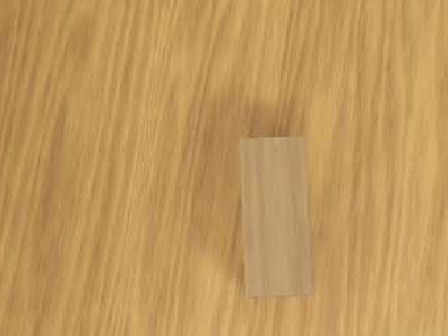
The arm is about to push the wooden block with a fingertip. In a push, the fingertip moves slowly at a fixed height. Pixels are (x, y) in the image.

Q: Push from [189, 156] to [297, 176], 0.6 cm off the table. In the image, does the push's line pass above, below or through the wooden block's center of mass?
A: Above it

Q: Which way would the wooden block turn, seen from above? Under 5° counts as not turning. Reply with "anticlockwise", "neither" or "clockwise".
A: clockwise
